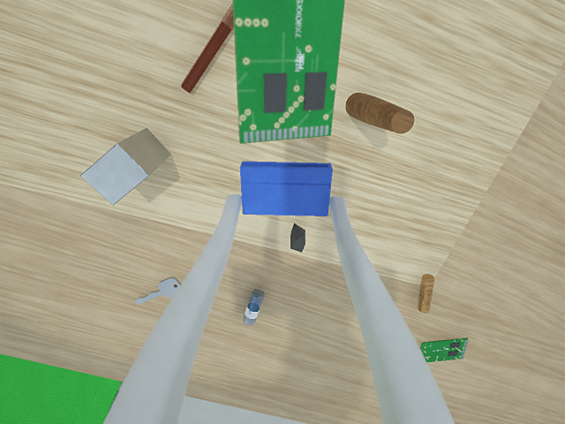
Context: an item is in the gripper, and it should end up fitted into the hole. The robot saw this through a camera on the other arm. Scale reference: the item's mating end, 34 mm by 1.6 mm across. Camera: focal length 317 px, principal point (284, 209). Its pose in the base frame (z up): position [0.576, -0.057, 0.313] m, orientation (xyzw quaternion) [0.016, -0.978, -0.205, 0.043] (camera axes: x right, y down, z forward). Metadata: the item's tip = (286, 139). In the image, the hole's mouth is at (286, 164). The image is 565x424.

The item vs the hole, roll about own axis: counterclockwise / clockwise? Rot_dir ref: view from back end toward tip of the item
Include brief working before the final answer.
Across its tip, its midline runs from (239, 143) to (329, 135)
Matched to the hole, that would run from (239, 137) to (334, 140)
So it's rolled about 21° counterclockwise
Final answer: Counterclockwise
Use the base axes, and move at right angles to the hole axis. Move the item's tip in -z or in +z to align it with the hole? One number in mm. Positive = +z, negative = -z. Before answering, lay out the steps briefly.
Move right ≈ 0.0 mm, along [-1.00, -0.03, 0.09]
Move away from the camera ≈ 18.0 mm, along [-0.08, -0.12, -0.99]
z: 0.0 × 0.09 + 18.0 × -0.99 = -17.8 mm
Final answer: -17.8
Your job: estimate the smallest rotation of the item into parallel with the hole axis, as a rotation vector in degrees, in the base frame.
[1, 0, 0]
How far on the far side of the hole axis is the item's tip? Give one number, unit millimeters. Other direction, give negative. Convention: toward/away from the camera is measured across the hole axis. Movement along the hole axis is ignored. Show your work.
Tip at (286, 139), hole at (286, 164)
Gap along the axis ≈ 17.2 mm
Pushed straight in, it lands at (285, 182)
Its miss has a component of 18.0 px toward the camera
Scale that way ≈ 1.0 px/mm
Offset = 18.0 / 1.0 = 18.0 mm
Final answer: -18.0
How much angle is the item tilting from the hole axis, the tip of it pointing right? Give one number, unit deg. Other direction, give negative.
-1
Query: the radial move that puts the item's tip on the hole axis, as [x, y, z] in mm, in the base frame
[-1.5, -2.1, -17.8]
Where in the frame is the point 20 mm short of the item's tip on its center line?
(288, 78)
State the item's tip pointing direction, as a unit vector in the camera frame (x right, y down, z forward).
[-0.03, 0.86, 0.51]
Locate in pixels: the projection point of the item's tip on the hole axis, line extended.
(287, 125)
